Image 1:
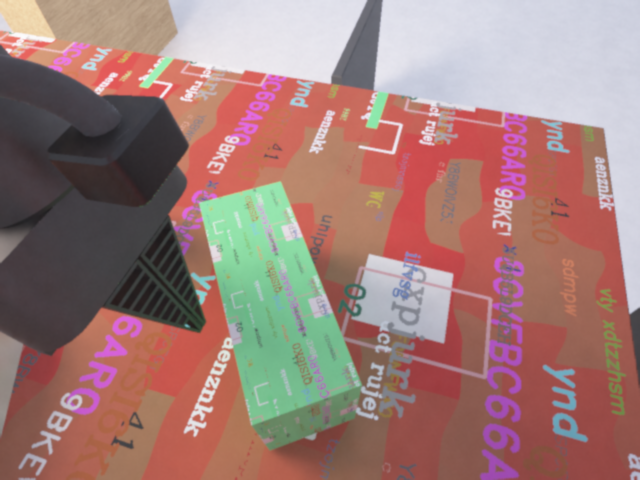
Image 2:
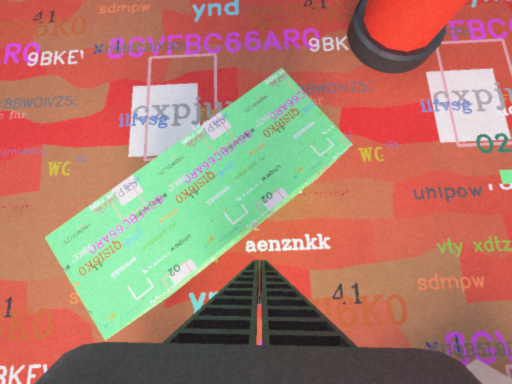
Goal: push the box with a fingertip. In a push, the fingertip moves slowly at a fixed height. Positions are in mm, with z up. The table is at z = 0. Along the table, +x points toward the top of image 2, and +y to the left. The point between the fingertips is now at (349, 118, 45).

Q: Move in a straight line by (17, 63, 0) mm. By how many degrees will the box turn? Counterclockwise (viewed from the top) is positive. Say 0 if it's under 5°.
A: -21

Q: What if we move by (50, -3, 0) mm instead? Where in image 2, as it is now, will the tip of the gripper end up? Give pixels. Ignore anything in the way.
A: (263, 193)

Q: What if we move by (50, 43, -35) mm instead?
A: (211, 201)

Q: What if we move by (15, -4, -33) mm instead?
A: (264, 240)

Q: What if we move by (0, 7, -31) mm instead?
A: (251, 259)

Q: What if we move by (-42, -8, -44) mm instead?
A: (269, 309)

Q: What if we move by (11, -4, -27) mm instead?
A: (265, 246)

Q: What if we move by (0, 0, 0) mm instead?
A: (259, 264)

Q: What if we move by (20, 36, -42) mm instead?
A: (219, 234)
